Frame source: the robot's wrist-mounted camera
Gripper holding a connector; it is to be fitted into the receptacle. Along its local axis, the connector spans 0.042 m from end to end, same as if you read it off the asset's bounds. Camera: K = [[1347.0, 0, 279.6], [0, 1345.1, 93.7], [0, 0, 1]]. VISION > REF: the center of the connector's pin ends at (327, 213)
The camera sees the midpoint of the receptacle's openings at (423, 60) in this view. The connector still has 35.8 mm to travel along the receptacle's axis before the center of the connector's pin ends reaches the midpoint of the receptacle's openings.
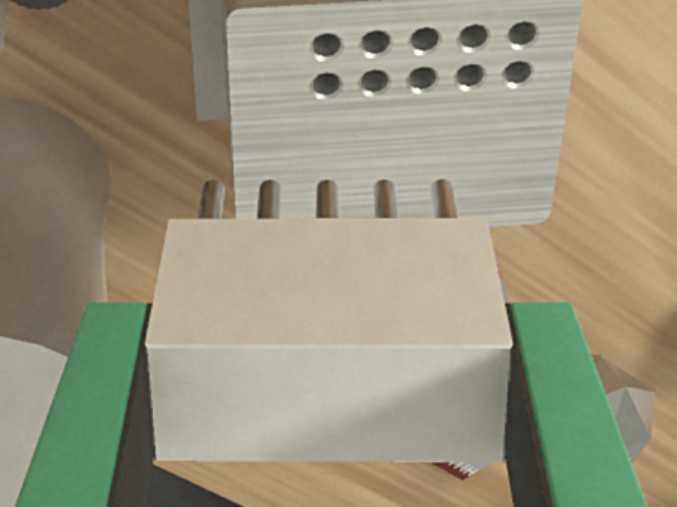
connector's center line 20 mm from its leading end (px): (327, 295)
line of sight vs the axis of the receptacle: 39°
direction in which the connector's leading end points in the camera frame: [0.03, -0.45, 0.89]
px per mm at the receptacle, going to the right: 6.1
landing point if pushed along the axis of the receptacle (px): (304, 61)
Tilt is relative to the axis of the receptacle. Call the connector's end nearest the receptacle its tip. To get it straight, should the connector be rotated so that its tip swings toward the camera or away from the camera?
Toward the camera
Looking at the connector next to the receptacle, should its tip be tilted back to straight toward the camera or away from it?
Its tip should be tilted back toward the camera.
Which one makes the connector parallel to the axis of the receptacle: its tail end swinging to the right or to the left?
right
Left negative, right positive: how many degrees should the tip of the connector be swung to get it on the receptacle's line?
-4°
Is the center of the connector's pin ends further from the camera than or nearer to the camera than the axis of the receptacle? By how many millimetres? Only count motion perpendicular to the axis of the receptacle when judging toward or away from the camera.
nearer, 5.0 mm
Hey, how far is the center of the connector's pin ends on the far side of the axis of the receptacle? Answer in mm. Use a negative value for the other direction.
-5.0
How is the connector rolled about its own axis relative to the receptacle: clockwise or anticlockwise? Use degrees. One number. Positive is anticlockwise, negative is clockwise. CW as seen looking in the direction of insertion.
0
